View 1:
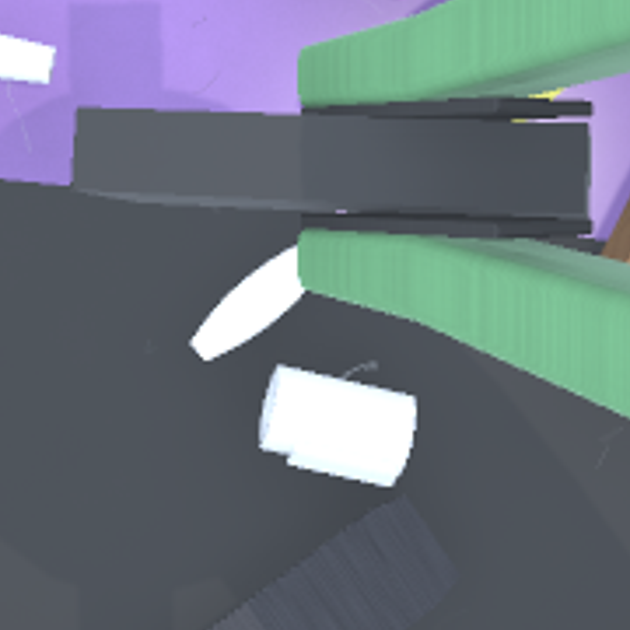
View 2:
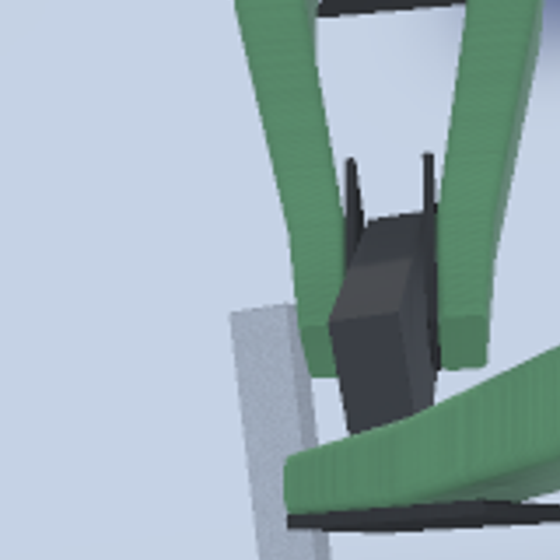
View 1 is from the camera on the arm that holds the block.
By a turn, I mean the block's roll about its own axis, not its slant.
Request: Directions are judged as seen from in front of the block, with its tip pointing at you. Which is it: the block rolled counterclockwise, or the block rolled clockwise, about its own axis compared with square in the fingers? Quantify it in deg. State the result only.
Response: Counterclockwise, 5°
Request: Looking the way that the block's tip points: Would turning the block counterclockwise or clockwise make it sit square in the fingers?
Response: Counterclockwise
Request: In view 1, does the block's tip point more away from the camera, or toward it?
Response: Away
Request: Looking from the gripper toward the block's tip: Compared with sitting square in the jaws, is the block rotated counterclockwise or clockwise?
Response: Clockwise
